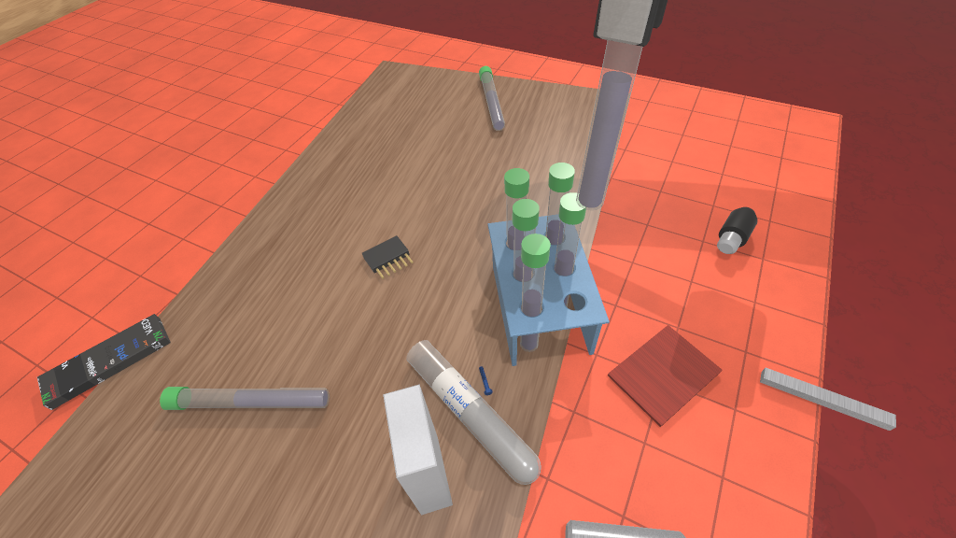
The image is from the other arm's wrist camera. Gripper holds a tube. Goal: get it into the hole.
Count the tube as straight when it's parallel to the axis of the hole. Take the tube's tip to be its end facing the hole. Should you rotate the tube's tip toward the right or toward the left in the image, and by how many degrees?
Toward the right, 2°

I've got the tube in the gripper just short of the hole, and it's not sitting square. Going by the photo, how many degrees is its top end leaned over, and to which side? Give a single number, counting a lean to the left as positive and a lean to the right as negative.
-2°

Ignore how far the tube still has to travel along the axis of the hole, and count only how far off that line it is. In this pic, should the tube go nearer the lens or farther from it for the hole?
Farther

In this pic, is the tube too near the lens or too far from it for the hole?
Too near

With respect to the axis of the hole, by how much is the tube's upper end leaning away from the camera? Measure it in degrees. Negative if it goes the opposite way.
+7

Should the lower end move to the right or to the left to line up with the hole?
Right

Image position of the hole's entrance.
[574, 300]

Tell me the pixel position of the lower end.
[589, 202]

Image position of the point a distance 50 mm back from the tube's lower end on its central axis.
[613, 95]

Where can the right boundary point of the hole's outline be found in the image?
[585, 303]

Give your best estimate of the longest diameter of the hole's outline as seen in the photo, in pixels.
22 px

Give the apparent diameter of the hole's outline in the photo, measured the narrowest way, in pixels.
17 px

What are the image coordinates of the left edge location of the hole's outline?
[564, 298]

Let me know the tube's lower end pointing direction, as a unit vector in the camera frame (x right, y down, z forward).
[-0.01, 0.70, 0.71]

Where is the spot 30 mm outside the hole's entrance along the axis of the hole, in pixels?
[580, 270]

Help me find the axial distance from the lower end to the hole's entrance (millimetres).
89.4 mm

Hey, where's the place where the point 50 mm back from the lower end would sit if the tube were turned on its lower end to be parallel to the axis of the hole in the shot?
[607, 103]

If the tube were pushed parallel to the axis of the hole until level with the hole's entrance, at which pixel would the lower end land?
[569, 312]
